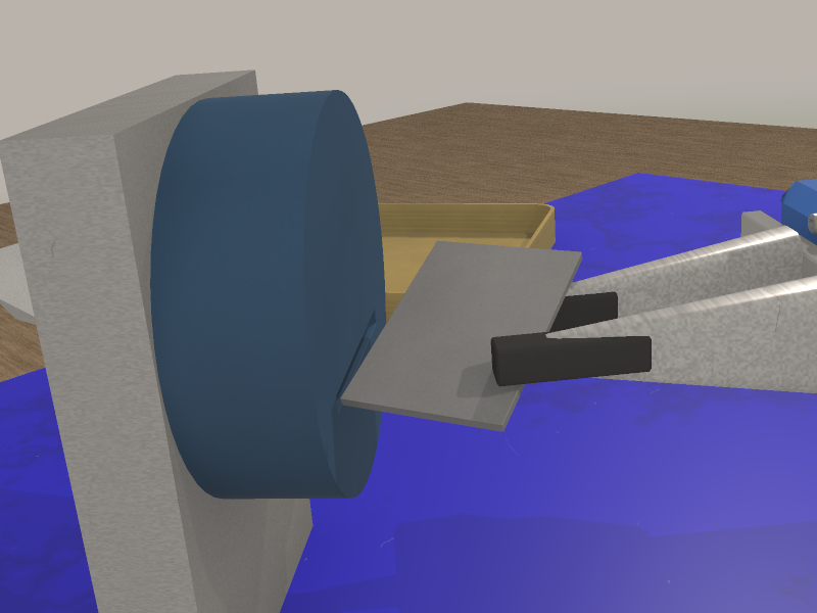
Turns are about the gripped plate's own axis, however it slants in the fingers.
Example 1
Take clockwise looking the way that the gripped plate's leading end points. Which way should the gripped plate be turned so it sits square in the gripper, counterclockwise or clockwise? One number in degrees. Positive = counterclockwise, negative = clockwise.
-22.5
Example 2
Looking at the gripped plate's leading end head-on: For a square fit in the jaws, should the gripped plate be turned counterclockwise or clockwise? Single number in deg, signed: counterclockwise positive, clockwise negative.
22.5
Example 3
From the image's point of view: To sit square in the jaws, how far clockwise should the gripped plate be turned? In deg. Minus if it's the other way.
22.5
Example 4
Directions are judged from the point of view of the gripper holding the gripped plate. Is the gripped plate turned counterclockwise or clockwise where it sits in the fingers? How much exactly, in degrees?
counterclockwise, 22.5°
